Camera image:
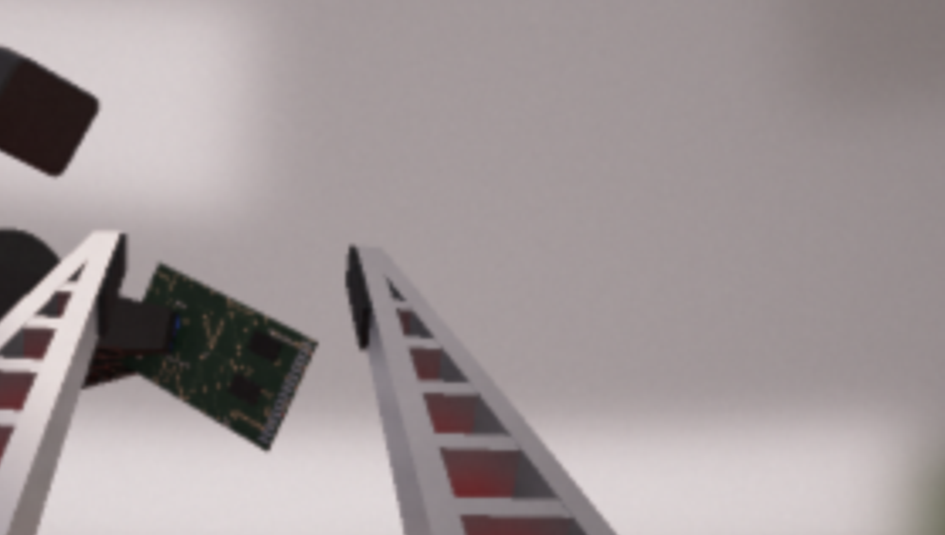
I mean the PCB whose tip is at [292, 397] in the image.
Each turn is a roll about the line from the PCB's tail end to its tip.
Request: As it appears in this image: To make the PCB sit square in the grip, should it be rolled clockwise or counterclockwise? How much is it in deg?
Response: Clockwise, 7.3°

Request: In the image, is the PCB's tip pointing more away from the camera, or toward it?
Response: Toward
